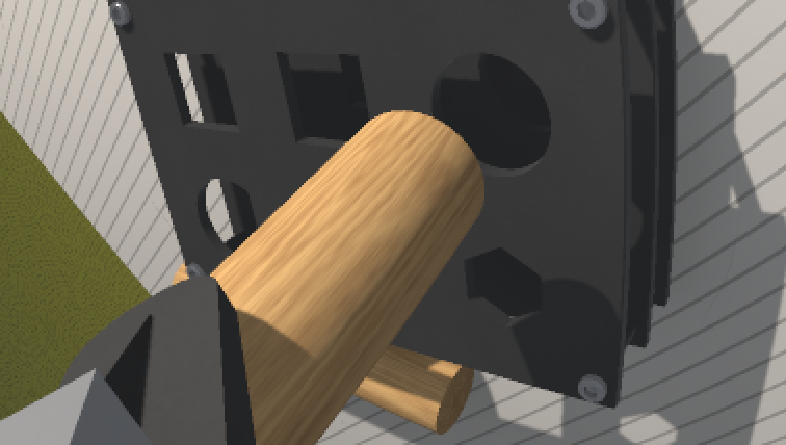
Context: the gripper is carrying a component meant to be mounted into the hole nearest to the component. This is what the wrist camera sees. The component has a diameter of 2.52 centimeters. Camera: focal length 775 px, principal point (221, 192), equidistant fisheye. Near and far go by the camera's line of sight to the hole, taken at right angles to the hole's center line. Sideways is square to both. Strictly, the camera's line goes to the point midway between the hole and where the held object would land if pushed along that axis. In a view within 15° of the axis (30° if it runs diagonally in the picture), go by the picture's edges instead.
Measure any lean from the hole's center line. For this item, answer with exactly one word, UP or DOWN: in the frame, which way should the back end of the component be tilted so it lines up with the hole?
UP

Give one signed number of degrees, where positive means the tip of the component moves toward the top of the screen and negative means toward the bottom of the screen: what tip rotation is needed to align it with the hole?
-5

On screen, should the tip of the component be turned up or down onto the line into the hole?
down

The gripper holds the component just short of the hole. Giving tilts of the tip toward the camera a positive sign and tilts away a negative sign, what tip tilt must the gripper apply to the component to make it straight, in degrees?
+2°

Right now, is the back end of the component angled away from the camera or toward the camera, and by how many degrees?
Toward the camera, 2 degrees

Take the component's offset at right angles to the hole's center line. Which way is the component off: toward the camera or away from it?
Away from the camera, 2.1 mm.

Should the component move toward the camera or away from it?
toward

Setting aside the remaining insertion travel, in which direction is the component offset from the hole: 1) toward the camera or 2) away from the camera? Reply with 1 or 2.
2
